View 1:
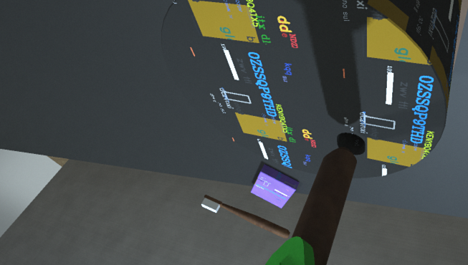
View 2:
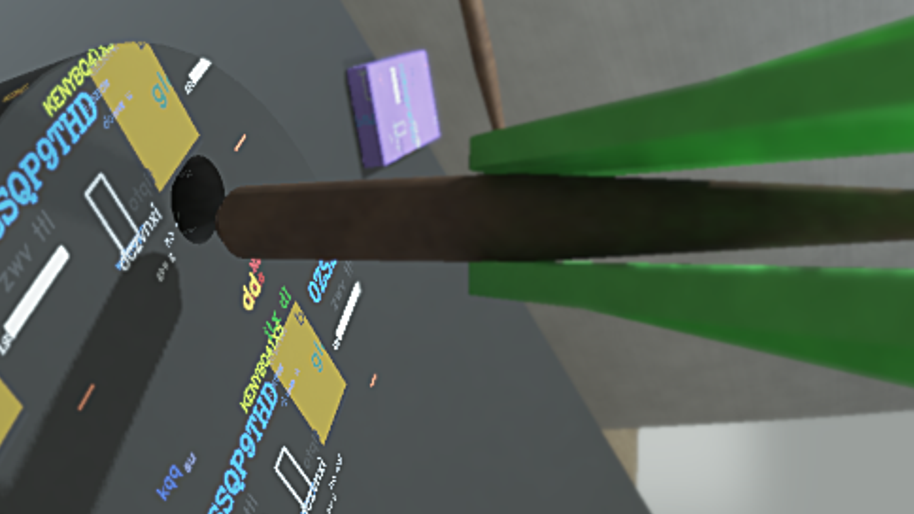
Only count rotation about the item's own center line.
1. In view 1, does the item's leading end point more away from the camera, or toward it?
away
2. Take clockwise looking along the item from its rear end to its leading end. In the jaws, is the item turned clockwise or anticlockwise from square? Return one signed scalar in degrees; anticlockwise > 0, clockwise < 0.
0
